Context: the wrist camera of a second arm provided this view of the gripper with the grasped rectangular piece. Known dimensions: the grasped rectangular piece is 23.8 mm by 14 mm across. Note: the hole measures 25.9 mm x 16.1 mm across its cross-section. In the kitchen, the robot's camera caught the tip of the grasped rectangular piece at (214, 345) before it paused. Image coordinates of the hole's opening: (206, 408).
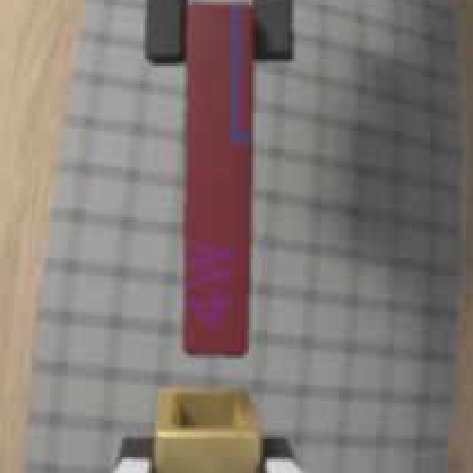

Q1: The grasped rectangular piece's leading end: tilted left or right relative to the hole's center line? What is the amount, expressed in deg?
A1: 0°
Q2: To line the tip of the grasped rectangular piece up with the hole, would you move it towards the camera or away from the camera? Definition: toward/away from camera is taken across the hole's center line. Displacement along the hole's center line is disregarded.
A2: away
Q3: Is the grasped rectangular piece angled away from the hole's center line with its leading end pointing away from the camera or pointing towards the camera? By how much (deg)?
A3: 0°
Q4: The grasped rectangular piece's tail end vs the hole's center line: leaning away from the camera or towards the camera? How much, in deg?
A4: 0°
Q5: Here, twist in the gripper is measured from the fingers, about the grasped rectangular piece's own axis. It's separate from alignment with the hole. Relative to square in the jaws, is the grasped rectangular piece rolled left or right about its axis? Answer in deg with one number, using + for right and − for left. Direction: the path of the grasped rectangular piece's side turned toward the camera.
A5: 10
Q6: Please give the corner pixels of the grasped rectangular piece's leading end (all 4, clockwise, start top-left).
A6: (190, 334), (238, 335), (243, 357), (188, 356)
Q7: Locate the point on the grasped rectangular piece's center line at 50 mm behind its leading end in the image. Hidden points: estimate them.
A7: (218, 122)
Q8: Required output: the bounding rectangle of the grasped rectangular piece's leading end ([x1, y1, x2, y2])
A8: [188, 334, 243, 357]
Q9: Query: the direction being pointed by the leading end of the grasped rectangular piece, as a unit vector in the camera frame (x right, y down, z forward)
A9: [-0.01, 0.98, 0.18]
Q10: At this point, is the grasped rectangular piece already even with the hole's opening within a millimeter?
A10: no
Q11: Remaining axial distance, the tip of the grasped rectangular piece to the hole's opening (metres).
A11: 0.0167 m
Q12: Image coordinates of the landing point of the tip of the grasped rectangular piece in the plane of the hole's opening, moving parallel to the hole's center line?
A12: (213, 414)
